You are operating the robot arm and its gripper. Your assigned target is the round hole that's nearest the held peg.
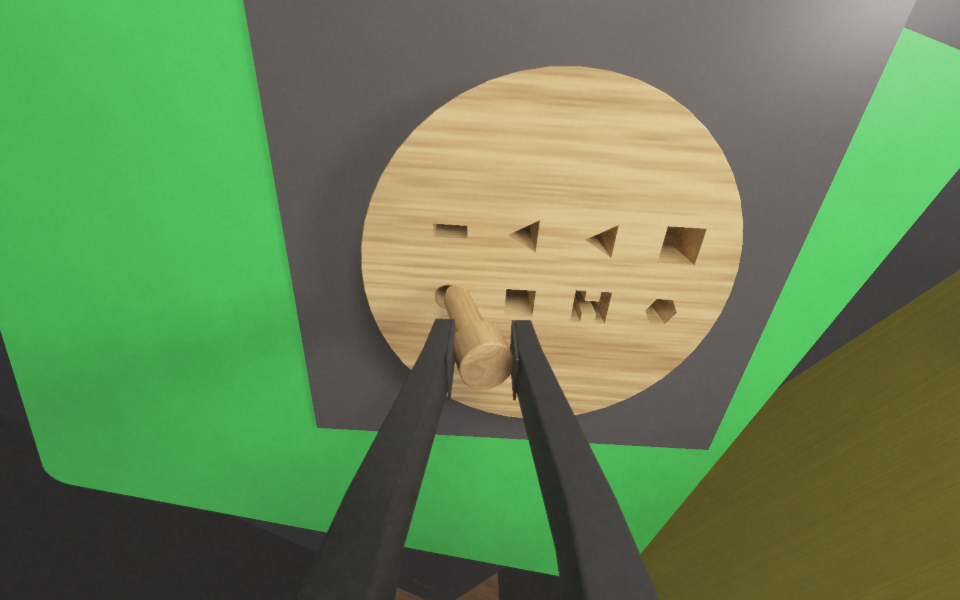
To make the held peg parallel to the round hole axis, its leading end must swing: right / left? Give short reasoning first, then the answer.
Leading end at (454, 292)
50 mm back along its center line: (480, 350)
If it were straight, that would be at (444, 351)
The difference has a component of 34.3 px right
At about 2.58 px/mm, that's 34.3 / 2.58 = 13.3 mm
Its rear end leans asin(13.3 / 50) = 15° that way, so its leading end points left
=> Right

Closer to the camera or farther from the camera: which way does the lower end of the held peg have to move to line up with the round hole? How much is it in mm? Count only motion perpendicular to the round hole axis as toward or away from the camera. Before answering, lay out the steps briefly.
Leading end at (454, 292), round hole at (448, 298)
Gap along the axis ≈ 2.2 mm
Pushed straight in, it lands at (454, 290)
Its miss has a component of 8.6 px closer to the camera
Scale that way ≈ 1.77 px/mm
Offset = 8.6 / 1.77 = 4.9 mm
=> Farther, 4.9 mm
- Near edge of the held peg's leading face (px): (455, 285)
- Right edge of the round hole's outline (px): (462, 300)
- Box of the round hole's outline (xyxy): [434, 285, 462, 310]
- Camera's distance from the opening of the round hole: 20.5 cm
